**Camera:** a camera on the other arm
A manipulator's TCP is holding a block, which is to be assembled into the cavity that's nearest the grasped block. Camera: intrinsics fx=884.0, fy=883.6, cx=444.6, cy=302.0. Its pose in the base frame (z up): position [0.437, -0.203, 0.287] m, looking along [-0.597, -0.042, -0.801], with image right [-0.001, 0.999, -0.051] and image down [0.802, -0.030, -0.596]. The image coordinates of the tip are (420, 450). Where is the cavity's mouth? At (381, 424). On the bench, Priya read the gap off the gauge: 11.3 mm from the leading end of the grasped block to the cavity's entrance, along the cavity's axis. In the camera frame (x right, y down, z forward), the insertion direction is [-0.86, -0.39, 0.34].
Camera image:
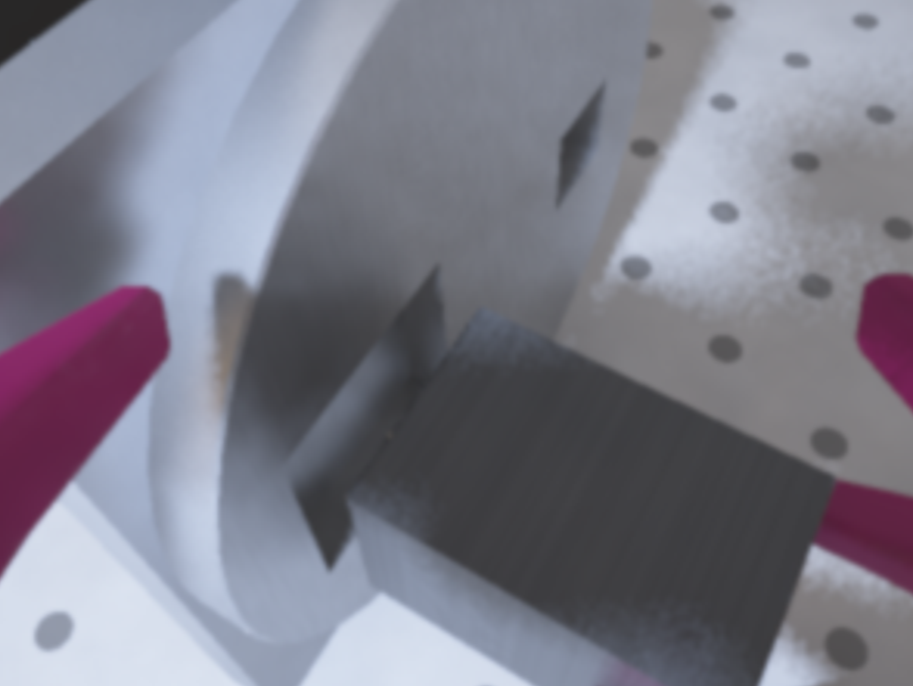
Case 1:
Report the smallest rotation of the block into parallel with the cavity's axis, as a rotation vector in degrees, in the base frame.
[2, -1, 0]
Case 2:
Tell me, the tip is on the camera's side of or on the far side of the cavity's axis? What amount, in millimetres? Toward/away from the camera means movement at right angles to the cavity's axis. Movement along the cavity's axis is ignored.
Camera's side, 0.5 mm
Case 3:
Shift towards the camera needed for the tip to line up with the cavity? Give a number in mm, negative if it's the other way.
-0.5
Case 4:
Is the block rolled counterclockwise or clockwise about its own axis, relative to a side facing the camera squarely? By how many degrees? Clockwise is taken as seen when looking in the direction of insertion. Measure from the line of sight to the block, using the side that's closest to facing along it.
Clockwise, 21°
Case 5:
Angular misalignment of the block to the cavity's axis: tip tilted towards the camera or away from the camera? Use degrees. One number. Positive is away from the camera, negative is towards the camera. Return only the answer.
-2
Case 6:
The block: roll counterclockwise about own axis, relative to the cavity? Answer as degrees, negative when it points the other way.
0
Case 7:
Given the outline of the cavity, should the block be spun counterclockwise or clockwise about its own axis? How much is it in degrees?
0°
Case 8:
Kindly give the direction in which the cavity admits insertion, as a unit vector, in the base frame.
[-0.52, -0.86, 0.00]
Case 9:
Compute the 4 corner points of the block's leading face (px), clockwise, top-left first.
(477, 309), (474, 417), (368, 580), (346, 495)
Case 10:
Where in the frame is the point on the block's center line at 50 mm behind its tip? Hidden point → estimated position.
(627, 563)
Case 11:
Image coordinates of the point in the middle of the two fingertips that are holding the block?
(648, 578)
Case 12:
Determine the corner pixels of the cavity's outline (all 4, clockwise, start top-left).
(439, 260), (451, 394), (329, 573), (281, 467)
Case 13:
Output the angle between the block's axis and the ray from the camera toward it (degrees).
75°
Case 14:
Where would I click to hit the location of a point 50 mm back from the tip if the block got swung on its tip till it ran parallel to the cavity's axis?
(628, 559)
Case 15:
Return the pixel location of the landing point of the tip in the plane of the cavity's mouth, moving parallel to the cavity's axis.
(378, 428)
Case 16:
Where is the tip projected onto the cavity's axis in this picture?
(423, 446)
